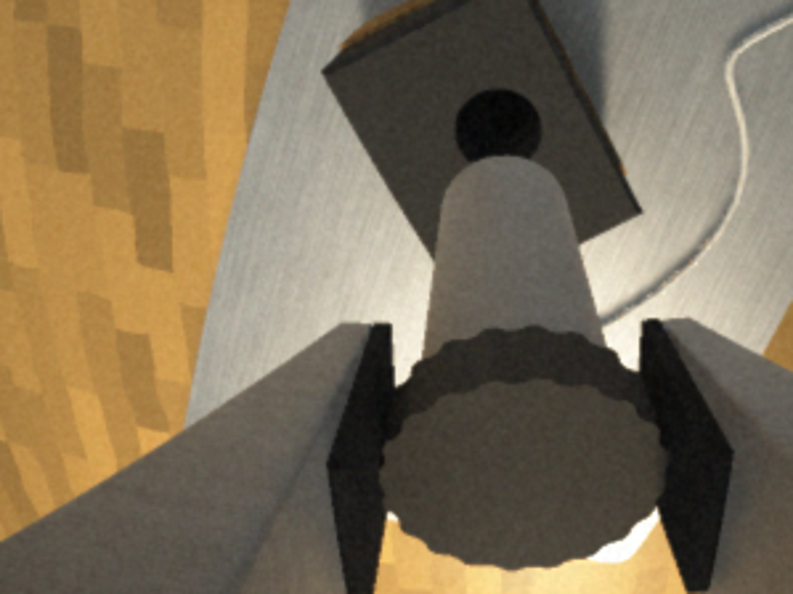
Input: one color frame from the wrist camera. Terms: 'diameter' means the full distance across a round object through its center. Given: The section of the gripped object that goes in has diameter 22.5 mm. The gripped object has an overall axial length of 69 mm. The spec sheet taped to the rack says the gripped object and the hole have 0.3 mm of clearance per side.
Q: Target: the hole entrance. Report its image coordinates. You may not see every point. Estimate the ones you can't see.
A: (498, 130)
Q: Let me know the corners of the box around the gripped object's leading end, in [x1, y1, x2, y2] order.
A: [448, 160, 560, 260]
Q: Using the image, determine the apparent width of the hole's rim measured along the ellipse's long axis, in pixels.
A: 88 px
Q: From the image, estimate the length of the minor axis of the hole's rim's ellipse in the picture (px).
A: 83 px
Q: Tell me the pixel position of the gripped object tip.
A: (504, 212)
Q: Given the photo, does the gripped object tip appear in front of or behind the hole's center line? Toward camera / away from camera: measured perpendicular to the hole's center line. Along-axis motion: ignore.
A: In front
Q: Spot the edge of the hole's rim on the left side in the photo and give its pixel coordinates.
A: (454, 133)
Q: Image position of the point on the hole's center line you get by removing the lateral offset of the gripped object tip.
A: (504, 230)
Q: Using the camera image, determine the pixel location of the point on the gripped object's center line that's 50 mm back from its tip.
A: (516, 378)
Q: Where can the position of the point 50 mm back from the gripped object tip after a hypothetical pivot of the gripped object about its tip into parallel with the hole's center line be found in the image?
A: (516, 378)
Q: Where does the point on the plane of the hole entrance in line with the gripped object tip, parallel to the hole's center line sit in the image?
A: (498, 117)
